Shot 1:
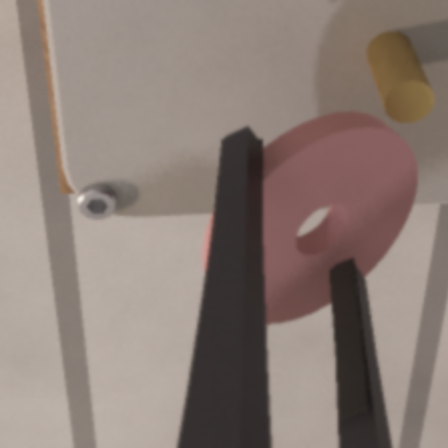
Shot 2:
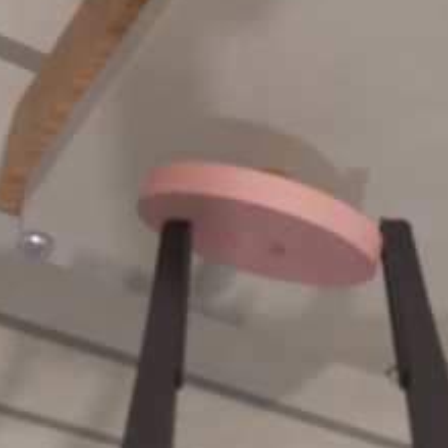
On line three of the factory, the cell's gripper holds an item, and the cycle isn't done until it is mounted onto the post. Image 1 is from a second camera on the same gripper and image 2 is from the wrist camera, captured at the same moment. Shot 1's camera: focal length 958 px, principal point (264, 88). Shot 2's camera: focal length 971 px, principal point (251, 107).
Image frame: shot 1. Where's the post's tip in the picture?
(409, 102)
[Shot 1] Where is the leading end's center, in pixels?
(305, 211)
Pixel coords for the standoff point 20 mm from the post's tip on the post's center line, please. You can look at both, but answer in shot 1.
(443, 189)
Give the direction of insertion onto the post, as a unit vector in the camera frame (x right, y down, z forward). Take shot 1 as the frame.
[-0.10, -0.55, 0.83]
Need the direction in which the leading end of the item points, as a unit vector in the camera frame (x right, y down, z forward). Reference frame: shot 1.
[-0.53, -0.51, 0.68]
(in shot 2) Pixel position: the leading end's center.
(262, 214)
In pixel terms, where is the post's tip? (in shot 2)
(271, 249)
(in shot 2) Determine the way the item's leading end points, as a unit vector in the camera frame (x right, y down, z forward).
[0.26, -0.88, 0.40]
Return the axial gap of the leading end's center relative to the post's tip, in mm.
9 mm
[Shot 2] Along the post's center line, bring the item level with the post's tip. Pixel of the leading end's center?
(261, 165)
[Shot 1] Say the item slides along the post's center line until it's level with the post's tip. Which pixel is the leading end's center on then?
(297, 171)
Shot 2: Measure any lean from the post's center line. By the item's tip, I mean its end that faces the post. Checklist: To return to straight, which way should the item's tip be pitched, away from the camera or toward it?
The tip should be pitched 21° away from the camera.
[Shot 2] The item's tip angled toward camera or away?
toward
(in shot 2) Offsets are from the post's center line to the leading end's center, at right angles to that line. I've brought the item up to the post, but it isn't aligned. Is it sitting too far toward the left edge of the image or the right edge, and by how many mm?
The left edge, 1 mm
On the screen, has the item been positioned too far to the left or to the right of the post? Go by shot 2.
It has been positioned too far to the left.
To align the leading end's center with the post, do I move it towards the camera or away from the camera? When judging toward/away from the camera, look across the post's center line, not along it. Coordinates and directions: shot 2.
away
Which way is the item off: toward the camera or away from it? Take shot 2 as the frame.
Toward the camera, 20 mm.
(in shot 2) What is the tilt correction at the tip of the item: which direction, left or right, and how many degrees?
Left, 16°
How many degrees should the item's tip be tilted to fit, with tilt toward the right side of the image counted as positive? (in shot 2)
-16°
